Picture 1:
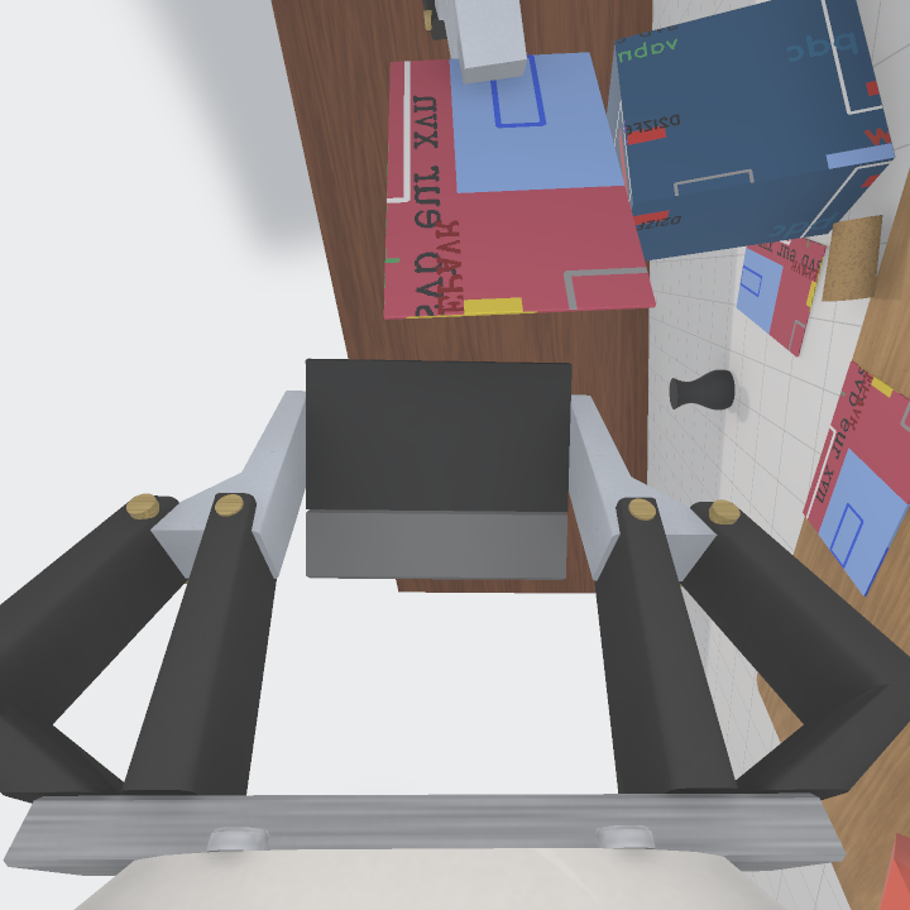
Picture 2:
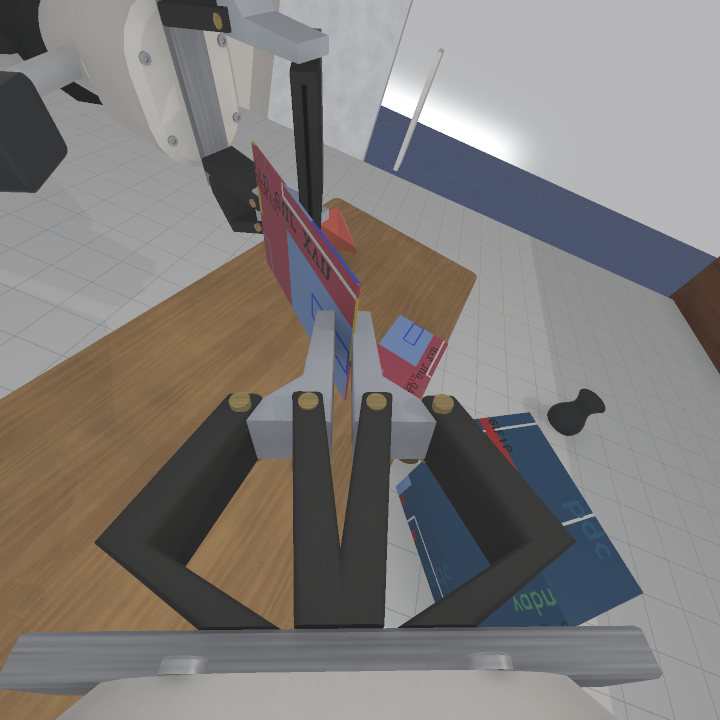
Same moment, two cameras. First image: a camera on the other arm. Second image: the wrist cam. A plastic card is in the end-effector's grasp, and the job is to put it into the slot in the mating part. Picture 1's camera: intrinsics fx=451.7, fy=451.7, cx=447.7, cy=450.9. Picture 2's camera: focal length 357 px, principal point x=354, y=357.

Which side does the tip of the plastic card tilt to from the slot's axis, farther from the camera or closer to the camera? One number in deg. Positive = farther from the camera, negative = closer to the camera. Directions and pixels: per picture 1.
-26
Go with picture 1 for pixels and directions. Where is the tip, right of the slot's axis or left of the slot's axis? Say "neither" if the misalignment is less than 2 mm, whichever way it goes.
right
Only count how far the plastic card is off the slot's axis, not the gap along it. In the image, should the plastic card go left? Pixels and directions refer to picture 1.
Yes
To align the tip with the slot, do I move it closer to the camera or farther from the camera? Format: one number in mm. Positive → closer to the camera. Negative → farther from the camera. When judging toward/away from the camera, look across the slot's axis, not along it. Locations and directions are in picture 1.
-18.9
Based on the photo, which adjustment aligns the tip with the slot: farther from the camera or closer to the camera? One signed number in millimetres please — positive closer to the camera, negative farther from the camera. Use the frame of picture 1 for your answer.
-18.9
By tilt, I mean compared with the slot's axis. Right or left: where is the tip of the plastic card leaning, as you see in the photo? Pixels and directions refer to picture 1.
right
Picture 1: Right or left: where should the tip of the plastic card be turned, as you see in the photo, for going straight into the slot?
left
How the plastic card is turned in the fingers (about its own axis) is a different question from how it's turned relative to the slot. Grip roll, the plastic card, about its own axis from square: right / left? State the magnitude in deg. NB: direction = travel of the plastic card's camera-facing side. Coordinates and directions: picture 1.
3° left
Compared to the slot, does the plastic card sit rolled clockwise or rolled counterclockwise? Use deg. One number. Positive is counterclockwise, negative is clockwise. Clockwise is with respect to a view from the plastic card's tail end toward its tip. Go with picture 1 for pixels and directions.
-2
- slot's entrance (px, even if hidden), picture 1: x=439, y=363
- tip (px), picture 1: x=519, y=312
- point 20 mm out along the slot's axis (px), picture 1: x=440, y=279
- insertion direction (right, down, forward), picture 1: [-0.01, 1.00, 0.05]
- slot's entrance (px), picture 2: x=307, y=166
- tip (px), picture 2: x=261, y=209
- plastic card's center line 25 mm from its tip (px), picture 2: x=281, y=242
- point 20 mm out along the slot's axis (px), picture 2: x=304, y=193
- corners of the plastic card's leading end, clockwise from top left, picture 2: x=251, y=145, x=254, y=145, x=268, y=259, x=266, y=259
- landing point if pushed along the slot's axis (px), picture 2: x=263, y=200
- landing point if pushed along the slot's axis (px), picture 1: x=518, y=350
